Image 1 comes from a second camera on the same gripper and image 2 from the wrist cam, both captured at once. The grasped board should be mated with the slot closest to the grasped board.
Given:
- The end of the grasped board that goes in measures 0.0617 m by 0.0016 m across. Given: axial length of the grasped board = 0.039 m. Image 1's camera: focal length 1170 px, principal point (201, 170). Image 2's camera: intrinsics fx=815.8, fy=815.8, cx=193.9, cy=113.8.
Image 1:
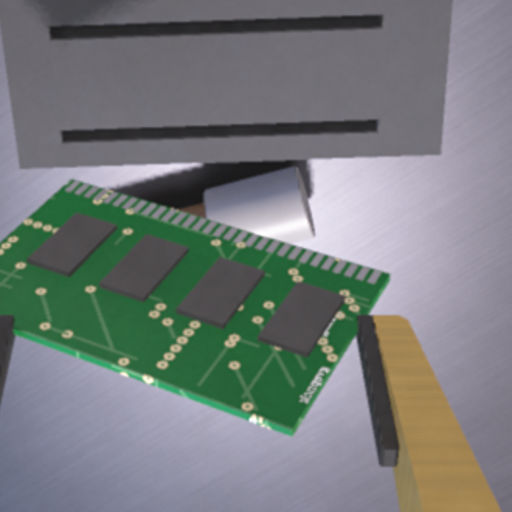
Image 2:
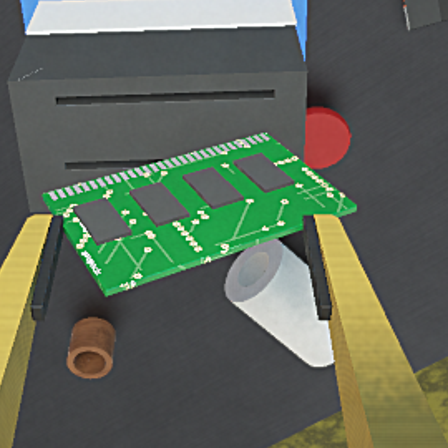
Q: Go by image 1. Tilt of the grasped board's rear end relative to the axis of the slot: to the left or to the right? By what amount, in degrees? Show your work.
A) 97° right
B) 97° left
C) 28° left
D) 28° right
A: Leading end at (221, 226)
30 mm back along its center line: (133, 327)
If it were straight, that would be at (224, 336)
The difference has a component of 91.7 px to the left
At about 6.54 px/mm, that's 91.7 / 6.54 = 14.0 mm
Its rear end leans asin(14.0 / 30) = 28° that way, so its leading end points to the right
Answer: C

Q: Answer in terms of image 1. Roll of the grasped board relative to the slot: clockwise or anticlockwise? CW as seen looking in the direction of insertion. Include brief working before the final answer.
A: Across its leading end, its midline runs from (76, 183) to (384, 274)
Matched to the slot, that would run from (77, 188) to (384, 269)
So it's rolled about 2° clockwise
Answer: clockwise

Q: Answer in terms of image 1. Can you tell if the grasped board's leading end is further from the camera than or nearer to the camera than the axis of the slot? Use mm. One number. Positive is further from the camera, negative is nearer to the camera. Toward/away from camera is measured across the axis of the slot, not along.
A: 0.0

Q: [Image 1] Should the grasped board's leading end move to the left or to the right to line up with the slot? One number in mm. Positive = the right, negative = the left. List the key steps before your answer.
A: Leading end at (221, 226), slot at (219, 131)
Gap along the axis ≈ 33.9 mm
Pushed straight in, it lands at (219, 131)
Its miss has a component of 0.0 px to the left
Scale that way ≈ 5.05 px/mm
Offset = 0.0 / 5.05 = 0.0 mm
Answer: 0.0

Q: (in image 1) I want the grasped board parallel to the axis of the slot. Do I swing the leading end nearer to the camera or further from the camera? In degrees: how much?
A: 1° further

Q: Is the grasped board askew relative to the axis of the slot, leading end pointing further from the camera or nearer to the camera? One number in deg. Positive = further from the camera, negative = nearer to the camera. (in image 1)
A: -1
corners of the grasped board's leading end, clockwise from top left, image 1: (76, 179), (384, 271), (384, 278), (77, 186)
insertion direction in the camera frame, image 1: [0.00, -0.51, 0.86]
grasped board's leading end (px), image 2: (160, 163)
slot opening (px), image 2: (164, 98)
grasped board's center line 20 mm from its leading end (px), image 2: (198, 203)
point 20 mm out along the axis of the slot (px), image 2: (162, 134)
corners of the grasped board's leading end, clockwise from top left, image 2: (46, 192), (262, 132), (261, 138), (46, 198)
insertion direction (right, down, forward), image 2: [0.00, -0.50, 0.87]
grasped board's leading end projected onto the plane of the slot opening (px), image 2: (164, 98)

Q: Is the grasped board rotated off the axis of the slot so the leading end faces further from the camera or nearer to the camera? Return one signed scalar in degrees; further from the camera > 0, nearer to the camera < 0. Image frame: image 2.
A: 5

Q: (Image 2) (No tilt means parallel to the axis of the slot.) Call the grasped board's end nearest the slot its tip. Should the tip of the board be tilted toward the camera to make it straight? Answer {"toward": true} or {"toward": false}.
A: {"toward": true}
